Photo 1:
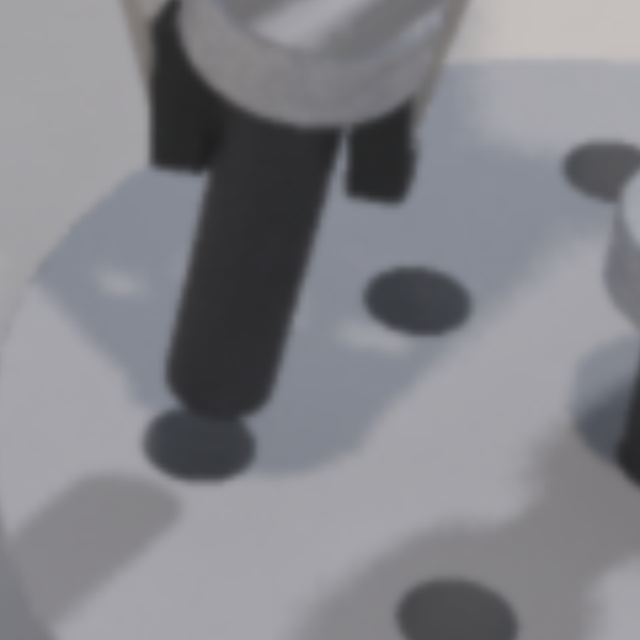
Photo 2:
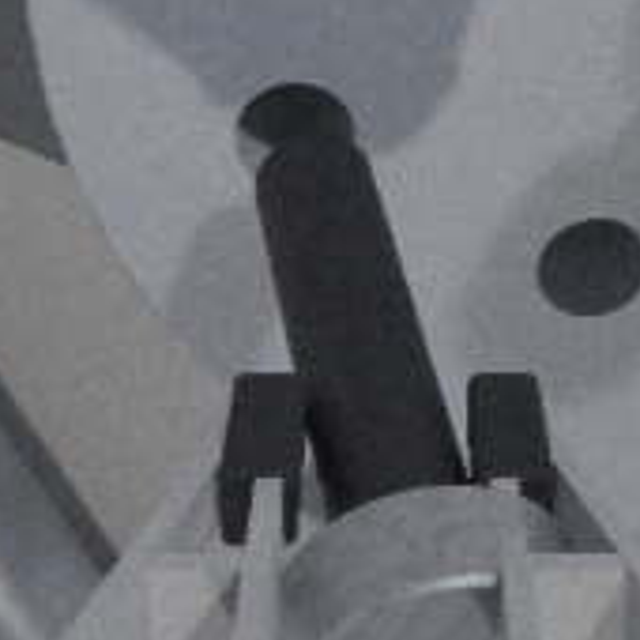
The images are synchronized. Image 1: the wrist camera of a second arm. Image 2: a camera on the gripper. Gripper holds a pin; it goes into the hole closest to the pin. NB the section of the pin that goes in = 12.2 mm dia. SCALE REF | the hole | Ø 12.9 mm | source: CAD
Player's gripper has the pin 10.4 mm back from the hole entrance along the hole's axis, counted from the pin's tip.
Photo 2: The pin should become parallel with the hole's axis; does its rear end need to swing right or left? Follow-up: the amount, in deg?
left, 6 degrees

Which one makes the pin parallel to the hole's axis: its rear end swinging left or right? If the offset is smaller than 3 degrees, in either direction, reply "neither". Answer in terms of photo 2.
left

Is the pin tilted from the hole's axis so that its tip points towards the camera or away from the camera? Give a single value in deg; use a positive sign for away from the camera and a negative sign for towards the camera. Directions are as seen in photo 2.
-10

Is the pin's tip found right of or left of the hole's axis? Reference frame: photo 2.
right
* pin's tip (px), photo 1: (219, 376)
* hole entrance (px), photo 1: (199, 444)
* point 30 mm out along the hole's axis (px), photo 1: (221, 230)
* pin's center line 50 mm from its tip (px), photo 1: (300, 53)
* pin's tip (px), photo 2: (313, 183)
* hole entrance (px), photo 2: (295, 137)
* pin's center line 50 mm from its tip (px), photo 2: (415, 562)
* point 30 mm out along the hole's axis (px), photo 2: (305, 284)
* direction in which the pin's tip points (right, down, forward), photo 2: [-0.19, -0.62, 0.76]
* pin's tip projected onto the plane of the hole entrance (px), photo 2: (309, 137)
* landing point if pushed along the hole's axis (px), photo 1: (212, 447)

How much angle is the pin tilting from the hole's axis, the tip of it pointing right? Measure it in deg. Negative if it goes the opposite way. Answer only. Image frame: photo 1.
-5

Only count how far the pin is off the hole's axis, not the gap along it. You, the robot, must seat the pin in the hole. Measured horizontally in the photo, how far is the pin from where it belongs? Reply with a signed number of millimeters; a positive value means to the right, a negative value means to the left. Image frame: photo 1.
+1.5 mm

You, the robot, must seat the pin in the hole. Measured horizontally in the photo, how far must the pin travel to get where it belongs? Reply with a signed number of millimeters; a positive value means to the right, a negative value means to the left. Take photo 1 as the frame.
-1.5 mm
